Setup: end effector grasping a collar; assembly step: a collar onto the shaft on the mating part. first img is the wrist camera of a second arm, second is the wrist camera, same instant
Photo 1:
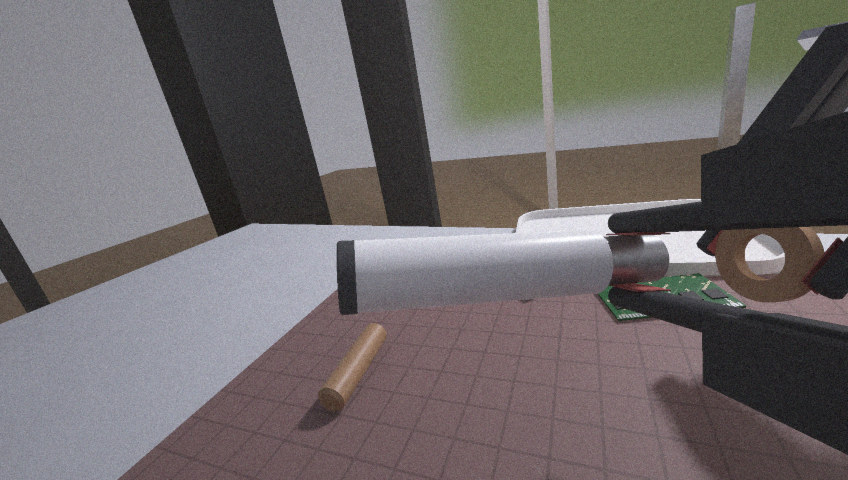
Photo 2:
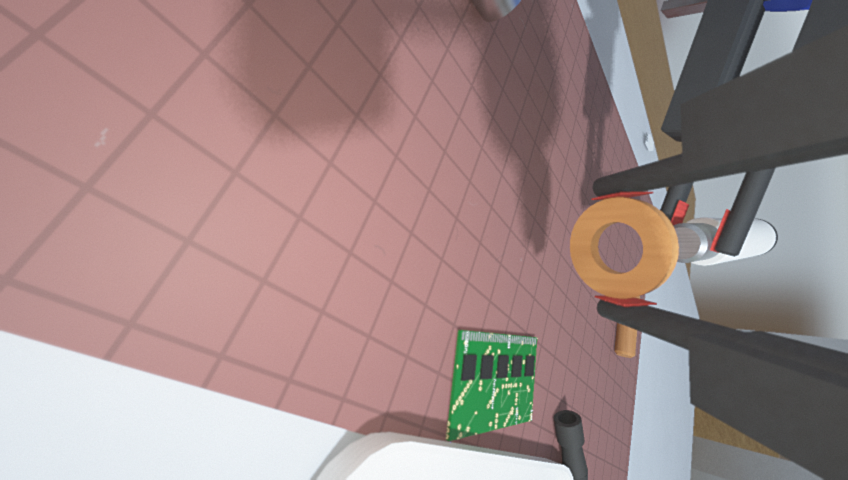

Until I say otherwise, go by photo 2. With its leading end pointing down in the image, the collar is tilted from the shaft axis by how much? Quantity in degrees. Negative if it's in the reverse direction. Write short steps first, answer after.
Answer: Leading end at [622, 247]
10 mm back along its center line: [610, 248]
If it were straight, that would be at [610, 248]
The difference has a component of 0.2 px down in the image
At about 2.57 px/mm, that's 0.2 / 2.57 = 0.1 mm
Its rear end leans asin(0.1 / 10) = 1° that way, so its leading end points up in the image
=> -1
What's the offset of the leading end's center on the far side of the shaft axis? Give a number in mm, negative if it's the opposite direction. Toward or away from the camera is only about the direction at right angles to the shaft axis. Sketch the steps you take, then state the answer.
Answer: Photo 2: leading end at [622, 247], shaft at [681, 243]
Photo 1: leading end at [758, 257], shaft at [653, 257]
Let g be the gap along the axis, d the offset away from photo 2's camera, and s the offset downward in photo 2
s ≈ -0.4 mm
In photo 2 it looks 19.8 mm out along the axis: 0.32 g + 0.95 d = 19.8
In photo 1 it looks 39.1 mm out along the axis: 0.74 g - 0.31 d - 0.59 s = 39.1
Solving: g = 53.7 mm, d = 2.8 mm
=> 2.8
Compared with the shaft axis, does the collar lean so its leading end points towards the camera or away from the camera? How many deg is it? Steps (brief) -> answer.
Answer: If it were straight, the collar would be seen about 25° from end-on
It's seen about 26° from end-on
Its rear end leans 26 - 25 = 1° away from the camera, so its leading end points towards the camera
=> Towards, 1°
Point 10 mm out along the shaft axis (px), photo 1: [674, 256]
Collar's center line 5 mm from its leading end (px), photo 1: [767, 256]
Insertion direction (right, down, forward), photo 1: [-0.98, 0.05, -0.18]
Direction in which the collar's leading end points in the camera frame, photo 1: [-0.98, 0.04, -0.19]
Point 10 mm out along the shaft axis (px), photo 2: [673, 243]
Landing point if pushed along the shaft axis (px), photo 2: [675, 242]
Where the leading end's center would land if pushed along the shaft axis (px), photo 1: [652, 264]
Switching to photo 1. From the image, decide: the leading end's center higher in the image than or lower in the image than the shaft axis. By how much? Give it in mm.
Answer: Lower, 2.7 mm
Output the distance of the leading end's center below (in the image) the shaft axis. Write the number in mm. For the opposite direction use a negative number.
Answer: 2.7
